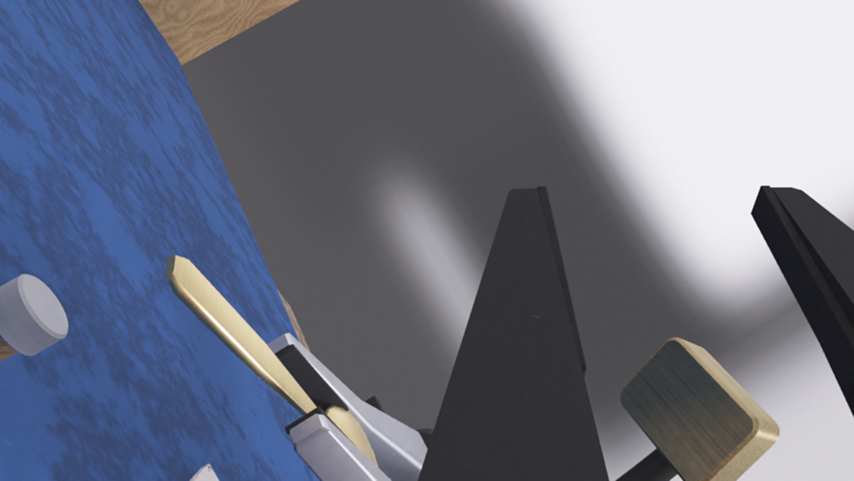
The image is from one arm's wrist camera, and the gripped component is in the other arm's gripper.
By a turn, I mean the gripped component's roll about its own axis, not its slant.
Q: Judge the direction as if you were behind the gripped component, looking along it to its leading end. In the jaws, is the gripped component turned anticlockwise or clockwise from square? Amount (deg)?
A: 18° anticlockwise
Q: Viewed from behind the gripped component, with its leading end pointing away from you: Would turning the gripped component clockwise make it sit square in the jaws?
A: Yes
